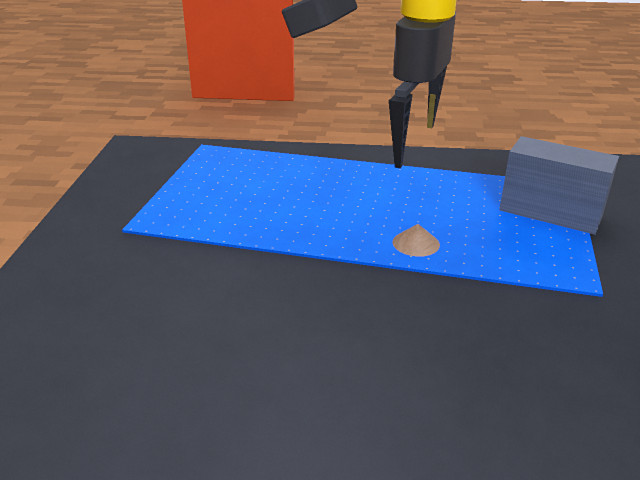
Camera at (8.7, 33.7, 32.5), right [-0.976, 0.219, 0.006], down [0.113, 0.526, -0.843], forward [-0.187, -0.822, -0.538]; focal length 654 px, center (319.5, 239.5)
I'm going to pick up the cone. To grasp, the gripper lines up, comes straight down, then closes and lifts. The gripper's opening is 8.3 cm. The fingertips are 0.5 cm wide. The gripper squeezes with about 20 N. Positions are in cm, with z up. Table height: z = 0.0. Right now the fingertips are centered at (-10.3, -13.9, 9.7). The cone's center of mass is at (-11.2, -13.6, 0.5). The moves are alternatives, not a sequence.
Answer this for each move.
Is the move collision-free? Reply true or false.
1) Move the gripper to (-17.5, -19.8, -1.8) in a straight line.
false
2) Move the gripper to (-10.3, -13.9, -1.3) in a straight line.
false
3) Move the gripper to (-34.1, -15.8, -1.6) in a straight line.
false
